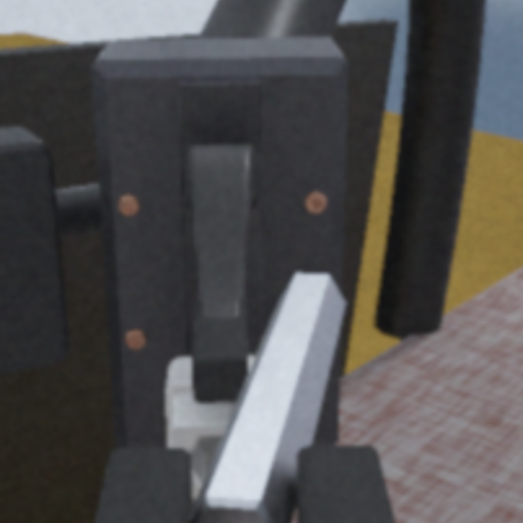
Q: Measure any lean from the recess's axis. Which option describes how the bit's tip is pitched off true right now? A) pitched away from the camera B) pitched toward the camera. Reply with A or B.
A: A

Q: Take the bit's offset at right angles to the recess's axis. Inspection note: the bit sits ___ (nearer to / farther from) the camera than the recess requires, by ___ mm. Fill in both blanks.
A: Nearer to, 30.1 mm

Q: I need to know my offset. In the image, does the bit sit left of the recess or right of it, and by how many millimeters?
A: Right of it, 16.1 mm

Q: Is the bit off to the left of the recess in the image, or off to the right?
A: It's off to the right.

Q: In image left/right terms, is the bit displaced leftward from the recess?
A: No

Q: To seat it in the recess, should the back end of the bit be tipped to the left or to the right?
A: right

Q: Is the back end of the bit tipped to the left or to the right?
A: left

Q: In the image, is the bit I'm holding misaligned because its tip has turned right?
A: Yes
